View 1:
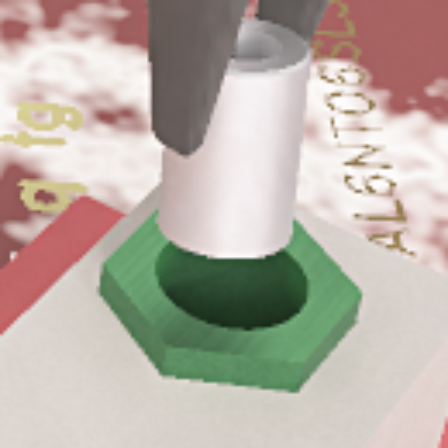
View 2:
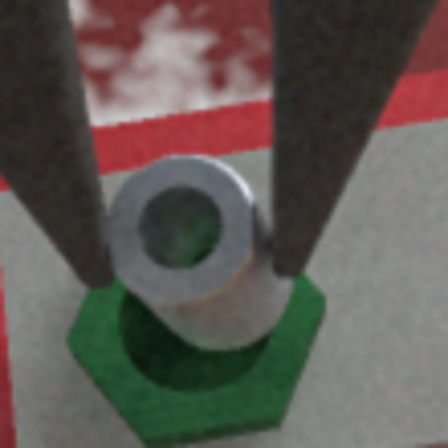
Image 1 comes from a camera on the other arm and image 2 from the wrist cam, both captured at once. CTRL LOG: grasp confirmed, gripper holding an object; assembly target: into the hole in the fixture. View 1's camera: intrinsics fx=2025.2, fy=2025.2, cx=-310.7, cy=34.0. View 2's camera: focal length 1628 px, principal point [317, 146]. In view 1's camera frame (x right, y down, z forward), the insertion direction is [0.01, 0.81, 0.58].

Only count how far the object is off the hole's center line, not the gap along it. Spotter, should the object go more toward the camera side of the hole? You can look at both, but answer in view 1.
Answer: No
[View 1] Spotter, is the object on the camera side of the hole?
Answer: Yes
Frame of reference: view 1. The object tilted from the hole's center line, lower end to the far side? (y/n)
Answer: No
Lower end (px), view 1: [224, 225]
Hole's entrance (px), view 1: [231, 277]
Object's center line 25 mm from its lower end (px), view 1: [240, 55]
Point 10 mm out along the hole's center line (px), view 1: [242, 222]
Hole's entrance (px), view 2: [195, 318]
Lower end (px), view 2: [223, 282]
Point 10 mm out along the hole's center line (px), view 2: [188, 290]
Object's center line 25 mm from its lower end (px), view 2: [182, 231]
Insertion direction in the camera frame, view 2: [0.03, 0.45, 0.89]
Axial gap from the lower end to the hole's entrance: 12.3 mm
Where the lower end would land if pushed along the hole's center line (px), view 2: [230, 316]
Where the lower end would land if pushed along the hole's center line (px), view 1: [211, 293]
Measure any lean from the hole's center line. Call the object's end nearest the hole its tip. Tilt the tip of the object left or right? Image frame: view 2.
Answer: Left
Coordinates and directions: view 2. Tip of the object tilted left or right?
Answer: Right
